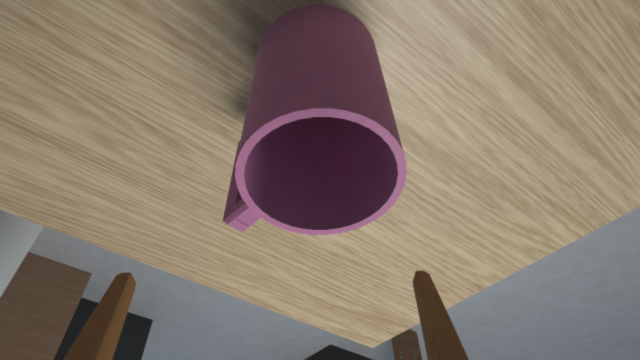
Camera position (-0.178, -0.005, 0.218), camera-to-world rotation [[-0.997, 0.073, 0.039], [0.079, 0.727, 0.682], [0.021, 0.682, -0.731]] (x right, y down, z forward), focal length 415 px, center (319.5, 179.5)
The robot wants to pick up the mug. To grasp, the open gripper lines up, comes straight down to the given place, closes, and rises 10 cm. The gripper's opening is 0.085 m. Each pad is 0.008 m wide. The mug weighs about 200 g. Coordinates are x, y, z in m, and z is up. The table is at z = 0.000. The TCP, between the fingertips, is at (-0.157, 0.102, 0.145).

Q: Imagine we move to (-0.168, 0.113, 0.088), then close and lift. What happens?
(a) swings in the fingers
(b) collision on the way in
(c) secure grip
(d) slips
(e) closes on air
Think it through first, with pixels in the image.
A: Open fingertips: (212, 174) and (413, 174)
Their height above the table: 0.088 m
Way in: clear.
The fingers overlap it by 0.009 m from their tips.
Width at the pads: 0.067 m
Once gripped, the pads press on it head-on.
Weight: about 200 g
Center of mass: (309, 114), 0.004 m horizontally from the middle of where it's gripped
The pads can hold that.
Answer: c

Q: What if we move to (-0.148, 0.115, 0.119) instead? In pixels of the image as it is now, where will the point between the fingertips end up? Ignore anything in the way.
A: (259, 238)

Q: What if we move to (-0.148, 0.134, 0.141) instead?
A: (265, 318)

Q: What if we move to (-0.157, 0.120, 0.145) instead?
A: (283, 308)

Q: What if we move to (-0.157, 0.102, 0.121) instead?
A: (279, 217)

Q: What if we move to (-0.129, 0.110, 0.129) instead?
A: (203, 255)

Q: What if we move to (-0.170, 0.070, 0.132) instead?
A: (306, 166)

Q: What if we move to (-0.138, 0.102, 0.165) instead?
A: (202, 344)

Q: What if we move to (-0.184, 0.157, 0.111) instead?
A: (357, 278)
